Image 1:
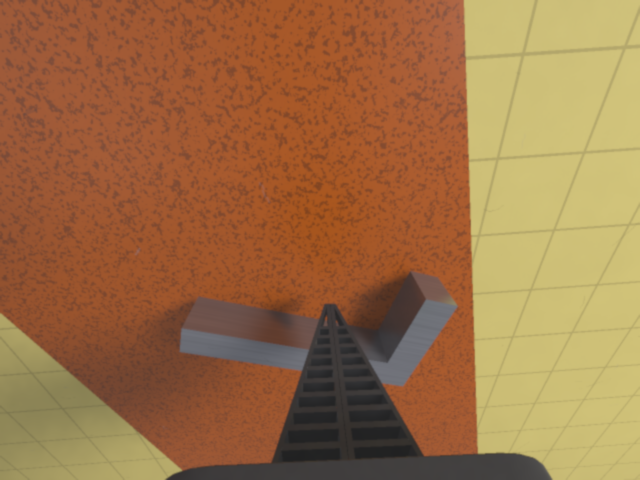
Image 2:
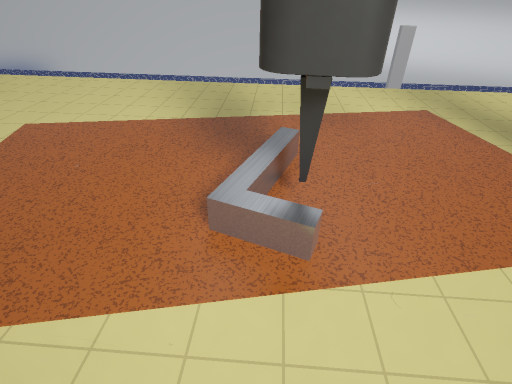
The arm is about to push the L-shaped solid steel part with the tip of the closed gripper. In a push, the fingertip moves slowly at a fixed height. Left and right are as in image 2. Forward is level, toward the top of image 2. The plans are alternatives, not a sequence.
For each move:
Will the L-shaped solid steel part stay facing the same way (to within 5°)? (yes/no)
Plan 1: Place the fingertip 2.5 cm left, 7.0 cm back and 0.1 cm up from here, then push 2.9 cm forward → yes
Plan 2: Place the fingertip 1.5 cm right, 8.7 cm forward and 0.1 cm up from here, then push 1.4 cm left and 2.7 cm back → yes
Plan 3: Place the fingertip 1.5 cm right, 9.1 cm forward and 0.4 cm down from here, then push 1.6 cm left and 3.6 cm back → yes
